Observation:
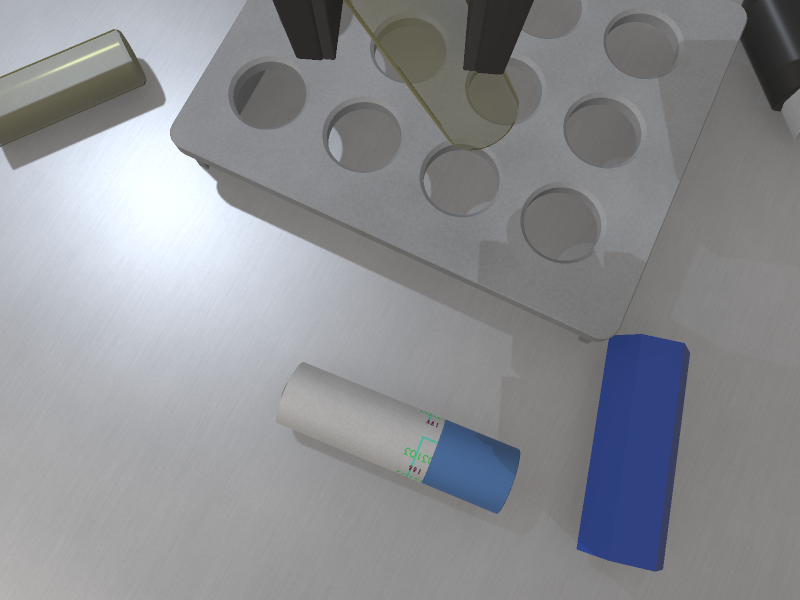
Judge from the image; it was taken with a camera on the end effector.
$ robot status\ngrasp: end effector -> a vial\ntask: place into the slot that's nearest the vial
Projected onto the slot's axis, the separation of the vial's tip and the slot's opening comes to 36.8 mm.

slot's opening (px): (461, 177)
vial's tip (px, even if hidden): (480, 115)
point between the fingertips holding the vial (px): (404, 18)
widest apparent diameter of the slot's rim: 76 px
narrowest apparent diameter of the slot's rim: 71 px
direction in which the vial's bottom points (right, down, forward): [0.42, 0.26, 0.87]
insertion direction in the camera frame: [0.01, 0.22, 0.98]
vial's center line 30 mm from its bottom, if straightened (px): (499, 31)
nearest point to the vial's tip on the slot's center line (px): (475, 110)
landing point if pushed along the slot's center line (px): (465, 181)
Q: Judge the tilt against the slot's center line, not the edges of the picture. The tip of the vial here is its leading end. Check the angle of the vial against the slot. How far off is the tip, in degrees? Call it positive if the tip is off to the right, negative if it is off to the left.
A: +25°
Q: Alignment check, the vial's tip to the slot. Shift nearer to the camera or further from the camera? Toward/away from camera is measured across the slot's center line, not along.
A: further
